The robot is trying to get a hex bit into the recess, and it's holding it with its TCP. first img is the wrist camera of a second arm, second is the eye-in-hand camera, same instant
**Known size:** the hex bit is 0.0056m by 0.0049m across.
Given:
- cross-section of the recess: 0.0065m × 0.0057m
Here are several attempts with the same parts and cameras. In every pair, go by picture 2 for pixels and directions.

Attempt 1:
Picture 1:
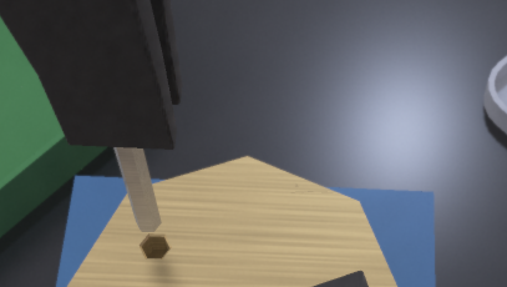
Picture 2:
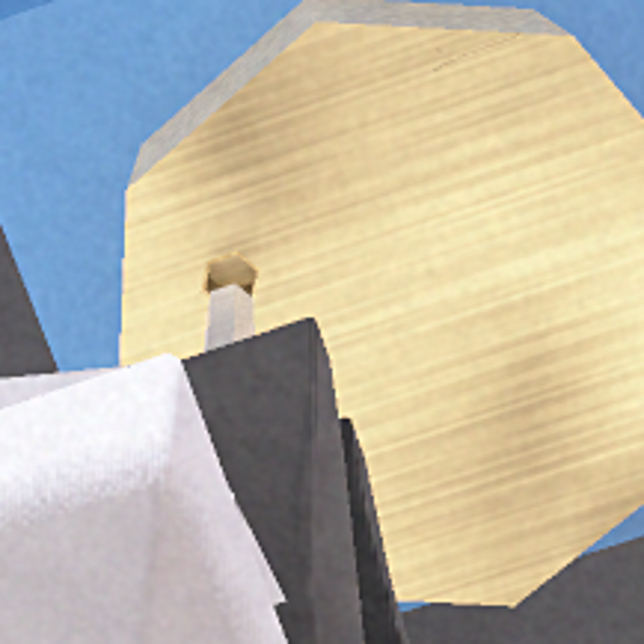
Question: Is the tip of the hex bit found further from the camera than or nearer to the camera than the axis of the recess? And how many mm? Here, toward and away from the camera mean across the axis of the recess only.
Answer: 0.0 mm
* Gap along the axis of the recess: 10.6 mm

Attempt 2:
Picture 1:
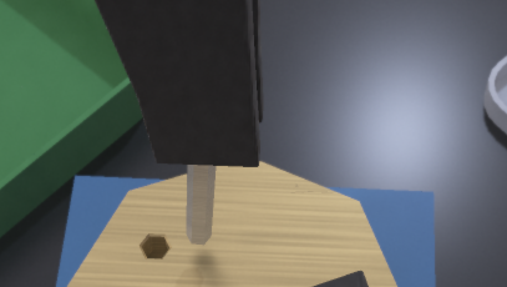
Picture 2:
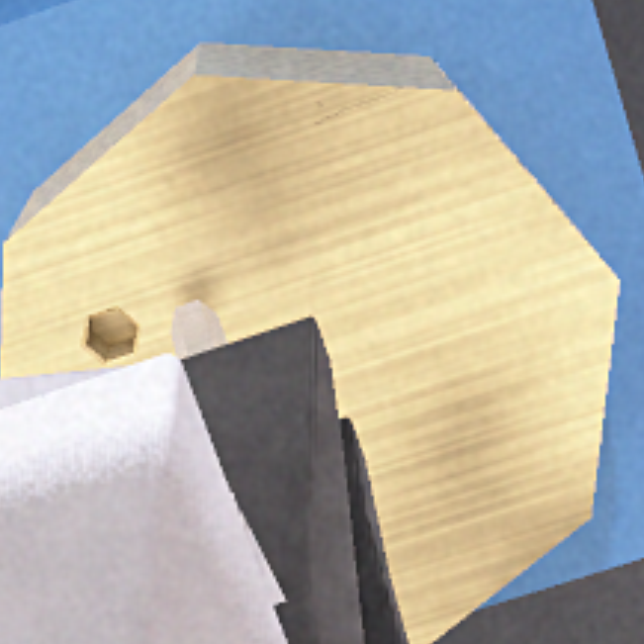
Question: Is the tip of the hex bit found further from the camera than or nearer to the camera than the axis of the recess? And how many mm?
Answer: Nearer, 5.2 mm
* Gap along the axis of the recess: 5.9 mm

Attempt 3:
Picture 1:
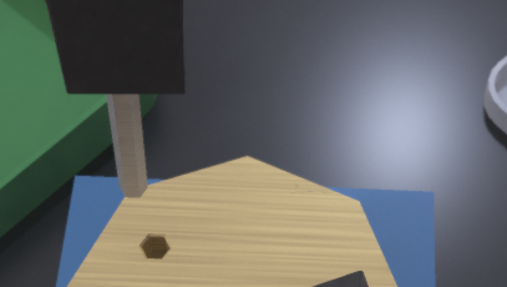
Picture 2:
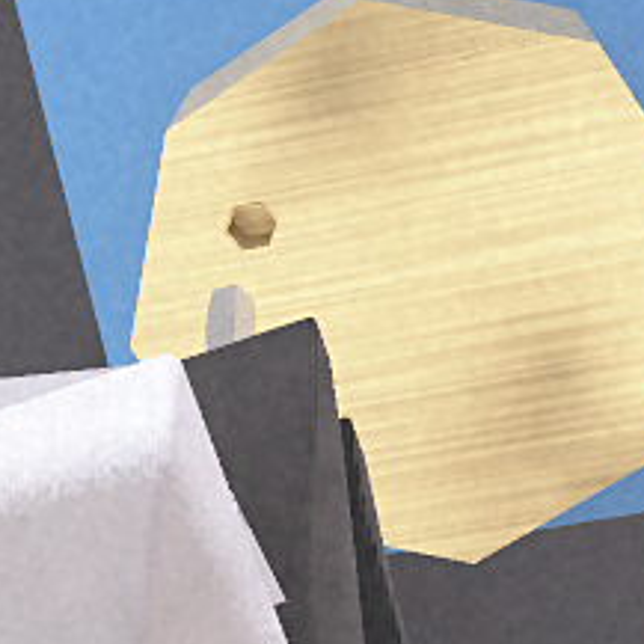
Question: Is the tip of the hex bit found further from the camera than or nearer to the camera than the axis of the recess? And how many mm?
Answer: Further, 1.6 mm
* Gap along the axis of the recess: 27.3 mm

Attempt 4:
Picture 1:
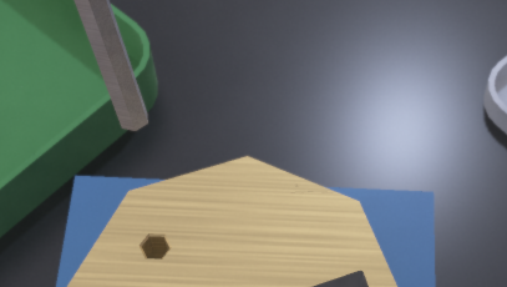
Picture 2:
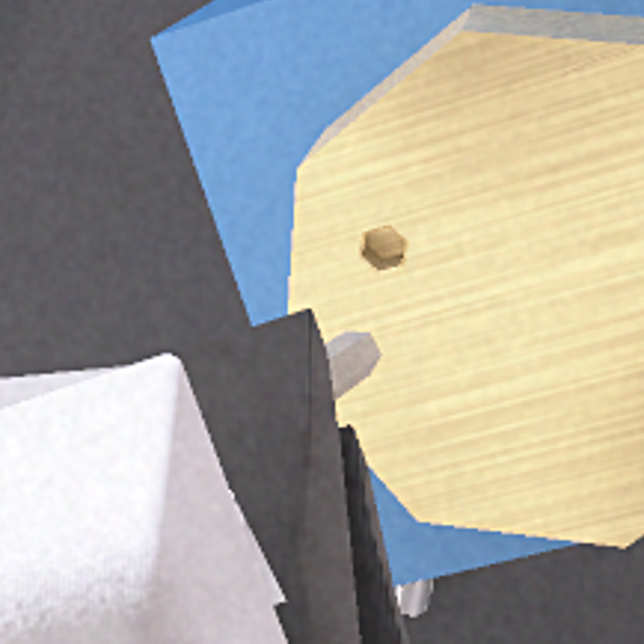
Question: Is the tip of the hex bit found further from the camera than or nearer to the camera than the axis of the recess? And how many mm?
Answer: Nearer, 1.8 mm
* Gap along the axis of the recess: 47.7 mm
